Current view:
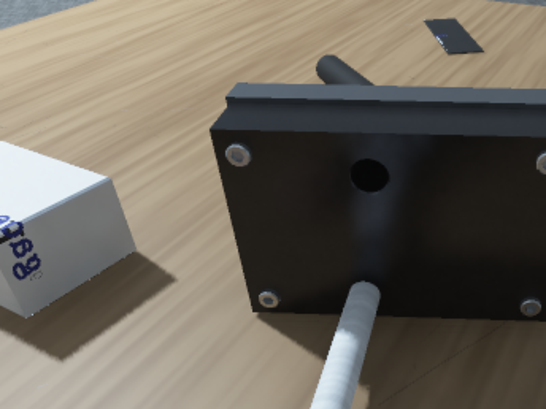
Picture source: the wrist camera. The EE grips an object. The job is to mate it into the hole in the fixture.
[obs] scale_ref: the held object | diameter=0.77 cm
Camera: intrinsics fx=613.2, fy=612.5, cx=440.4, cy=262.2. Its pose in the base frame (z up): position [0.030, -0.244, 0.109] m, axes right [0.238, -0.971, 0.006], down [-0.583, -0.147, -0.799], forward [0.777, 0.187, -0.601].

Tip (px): (365,294)
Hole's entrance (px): (369,177)
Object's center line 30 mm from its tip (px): (339,380)
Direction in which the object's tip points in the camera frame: [0.08, -0.56, 0.83]
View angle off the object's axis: 38°
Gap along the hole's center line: 2 mm
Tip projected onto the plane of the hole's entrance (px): (366,289)
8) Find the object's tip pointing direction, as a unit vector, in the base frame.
[0.99, 0.16, -0.05]
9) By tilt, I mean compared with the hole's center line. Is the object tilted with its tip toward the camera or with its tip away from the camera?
It's tilted 2° with its tip away from the camera.
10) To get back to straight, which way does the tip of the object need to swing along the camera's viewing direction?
Toward the camera
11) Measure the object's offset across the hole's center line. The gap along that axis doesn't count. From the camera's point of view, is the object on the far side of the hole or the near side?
The far side
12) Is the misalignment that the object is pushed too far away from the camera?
Yes
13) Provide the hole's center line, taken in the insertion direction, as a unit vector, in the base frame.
[0.98, 0.20, 0.00]
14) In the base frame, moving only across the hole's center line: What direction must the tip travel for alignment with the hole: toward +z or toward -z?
+z
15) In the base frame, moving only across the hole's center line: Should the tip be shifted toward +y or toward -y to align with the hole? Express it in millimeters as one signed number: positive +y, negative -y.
-3
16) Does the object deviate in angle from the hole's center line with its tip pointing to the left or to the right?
Right
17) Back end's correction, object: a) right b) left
a
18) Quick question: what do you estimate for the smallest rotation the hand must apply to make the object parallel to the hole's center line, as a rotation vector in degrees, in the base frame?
[1, -3, 2]
